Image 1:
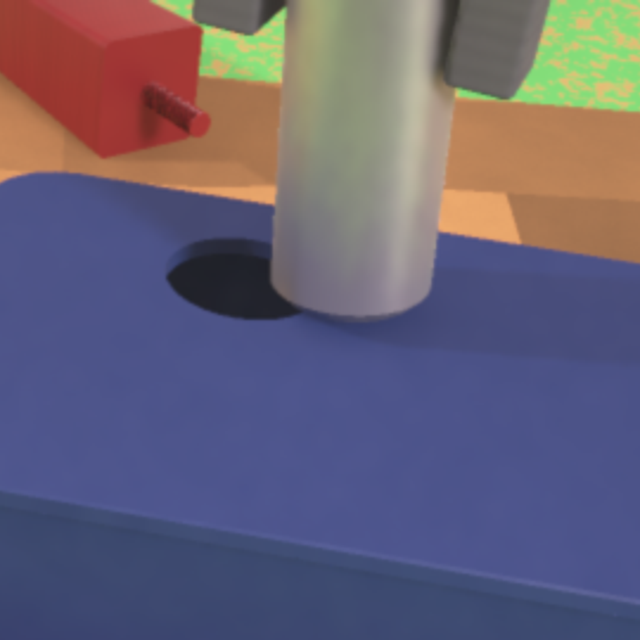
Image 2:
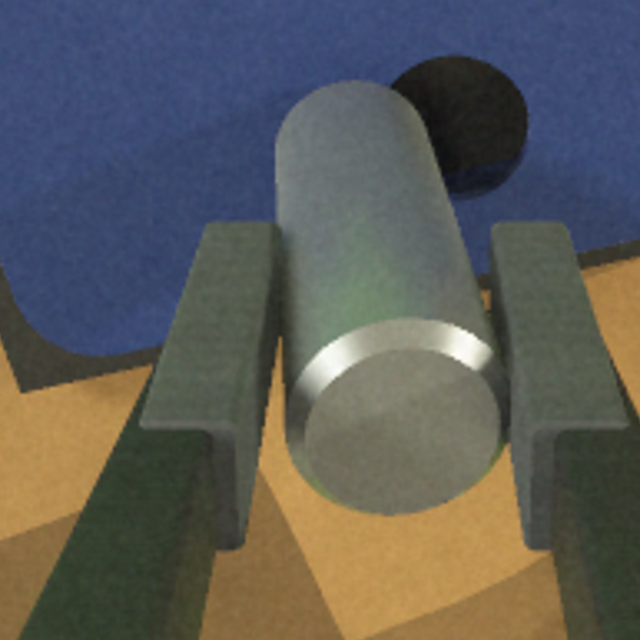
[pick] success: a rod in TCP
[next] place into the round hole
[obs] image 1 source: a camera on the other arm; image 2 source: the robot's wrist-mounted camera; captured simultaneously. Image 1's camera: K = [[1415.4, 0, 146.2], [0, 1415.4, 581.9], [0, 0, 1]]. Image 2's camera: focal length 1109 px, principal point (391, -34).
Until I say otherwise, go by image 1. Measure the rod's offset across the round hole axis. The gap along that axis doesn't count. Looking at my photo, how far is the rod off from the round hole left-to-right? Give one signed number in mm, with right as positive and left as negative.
+15.9 mm
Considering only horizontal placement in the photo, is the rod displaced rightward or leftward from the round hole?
It's displaced rightward.
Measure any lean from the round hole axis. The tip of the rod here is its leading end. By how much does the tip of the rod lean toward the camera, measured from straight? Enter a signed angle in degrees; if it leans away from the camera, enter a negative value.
4°
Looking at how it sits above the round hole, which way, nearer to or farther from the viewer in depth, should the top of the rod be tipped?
Toward the viewer
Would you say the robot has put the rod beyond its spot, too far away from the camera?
No
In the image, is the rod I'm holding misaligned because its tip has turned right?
Yes
